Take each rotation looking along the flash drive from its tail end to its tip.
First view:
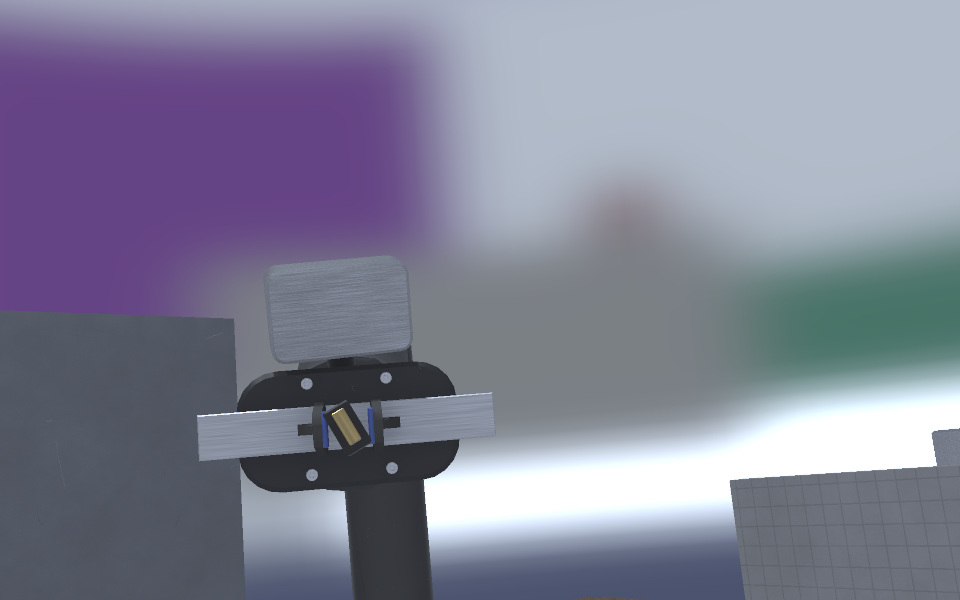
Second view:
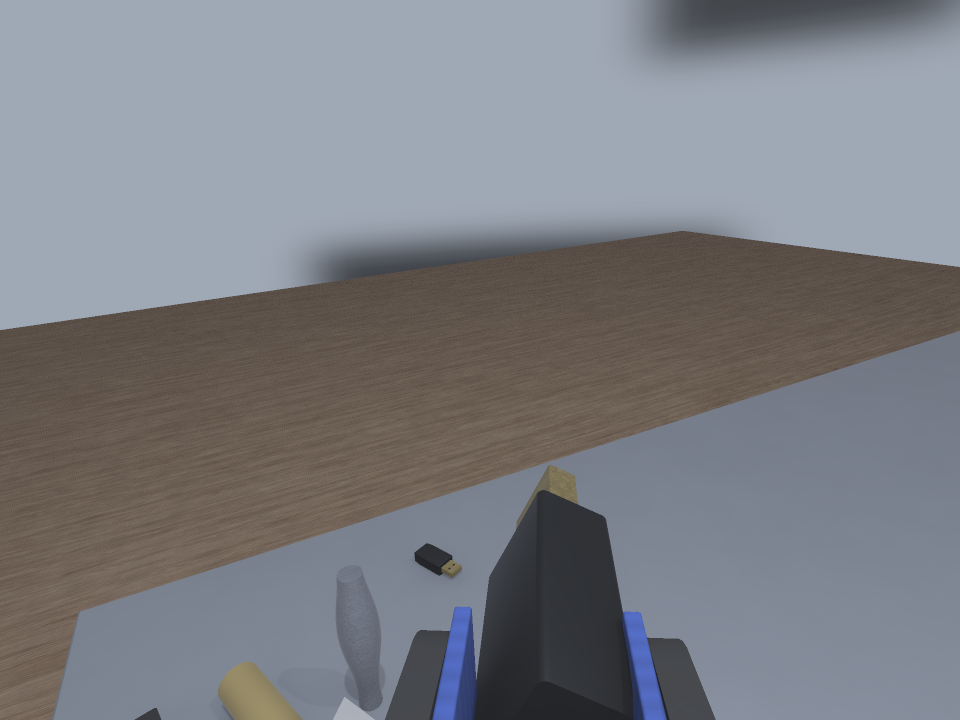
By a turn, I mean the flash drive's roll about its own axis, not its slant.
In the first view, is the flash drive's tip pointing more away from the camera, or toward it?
toward
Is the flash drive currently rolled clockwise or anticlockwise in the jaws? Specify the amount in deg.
27 degrees clockwise
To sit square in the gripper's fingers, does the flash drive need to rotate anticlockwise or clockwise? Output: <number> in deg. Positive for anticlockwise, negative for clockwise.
27
